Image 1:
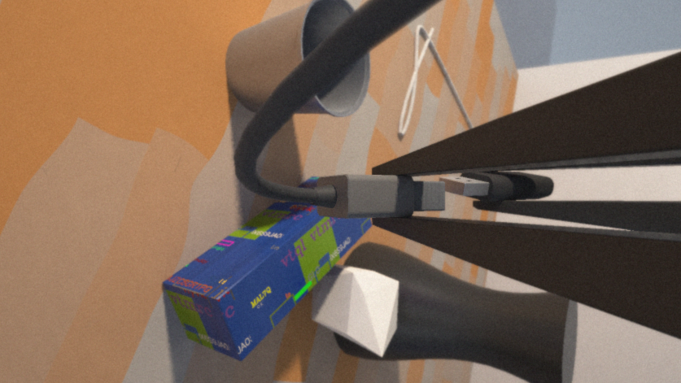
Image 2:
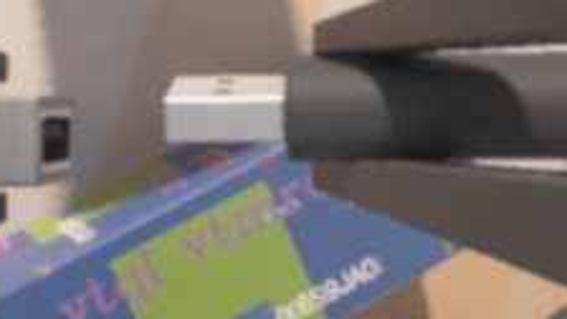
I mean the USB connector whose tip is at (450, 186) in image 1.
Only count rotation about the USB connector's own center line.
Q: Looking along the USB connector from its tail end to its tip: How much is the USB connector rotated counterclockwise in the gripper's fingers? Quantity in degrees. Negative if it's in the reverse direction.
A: +12
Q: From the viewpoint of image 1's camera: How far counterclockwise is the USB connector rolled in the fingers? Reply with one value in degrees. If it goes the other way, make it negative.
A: -12
